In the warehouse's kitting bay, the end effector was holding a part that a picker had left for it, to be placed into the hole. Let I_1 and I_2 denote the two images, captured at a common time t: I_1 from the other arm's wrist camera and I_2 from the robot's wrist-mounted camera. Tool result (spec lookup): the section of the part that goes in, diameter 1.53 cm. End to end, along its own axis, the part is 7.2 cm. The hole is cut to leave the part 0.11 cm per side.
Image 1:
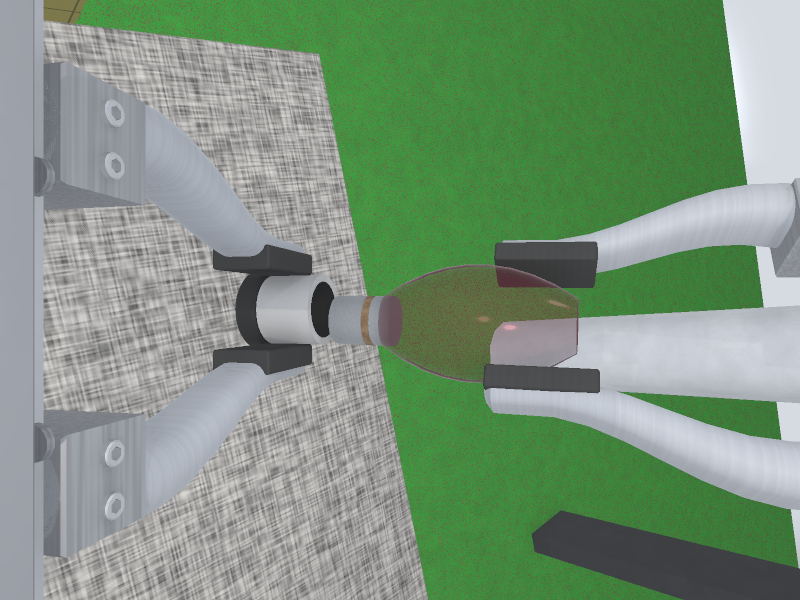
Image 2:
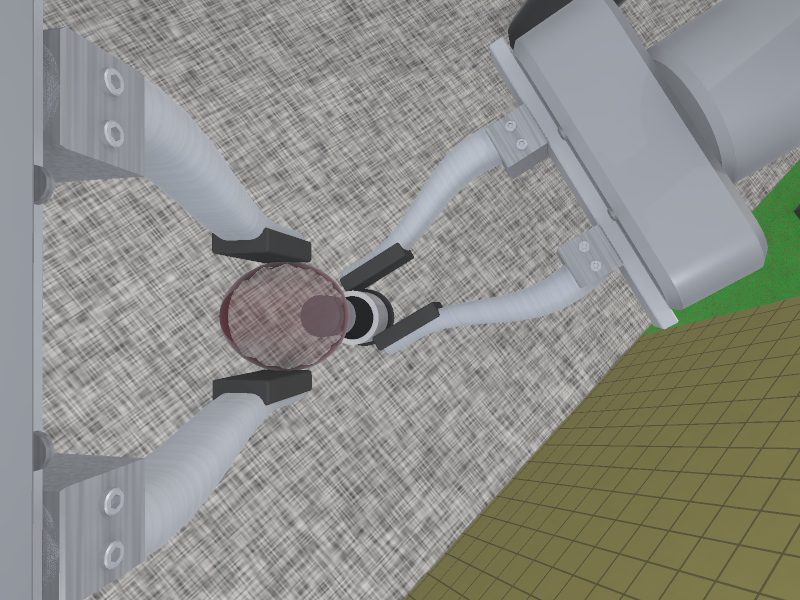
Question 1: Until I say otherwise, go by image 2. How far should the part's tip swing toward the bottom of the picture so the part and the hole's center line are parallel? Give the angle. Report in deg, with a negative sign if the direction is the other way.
0
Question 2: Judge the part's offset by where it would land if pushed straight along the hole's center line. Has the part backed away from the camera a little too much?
Yes
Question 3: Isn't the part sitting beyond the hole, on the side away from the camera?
Yes
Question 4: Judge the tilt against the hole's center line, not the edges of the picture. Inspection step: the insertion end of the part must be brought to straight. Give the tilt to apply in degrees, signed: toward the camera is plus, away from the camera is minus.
-2°
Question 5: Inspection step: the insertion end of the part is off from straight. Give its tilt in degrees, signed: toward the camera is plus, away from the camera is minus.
2°
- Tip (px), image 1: (337, 319)
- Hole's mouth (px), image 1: (323, 309)
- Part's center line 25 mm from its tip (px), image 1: (414, 321)
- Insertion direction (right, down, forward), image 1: [-0.96, 0.00, 0.29]
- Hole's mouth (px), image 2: (352, 317)
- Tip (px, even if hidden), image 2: (338, 315)
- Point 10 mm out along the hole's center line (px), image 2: (344, 317)
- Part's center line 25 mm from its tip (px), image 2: (313, 316)
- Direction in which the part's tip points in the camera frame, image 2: [0.22, 0.01, 0.98]
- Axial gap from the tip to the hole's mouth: 3 mm
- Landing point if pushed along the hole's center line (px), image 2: (340, 315)
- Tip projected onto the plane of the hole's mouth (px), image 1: (329, 319)
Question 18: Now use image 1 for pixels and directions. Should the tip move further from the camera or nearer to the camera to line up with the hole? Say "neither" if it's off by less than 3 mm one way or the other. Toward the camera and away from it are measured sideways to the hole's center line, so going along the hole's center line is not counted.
Nearer
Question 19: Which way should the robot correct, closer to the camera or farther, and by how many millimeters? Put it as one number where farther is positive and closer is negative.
-4 mm
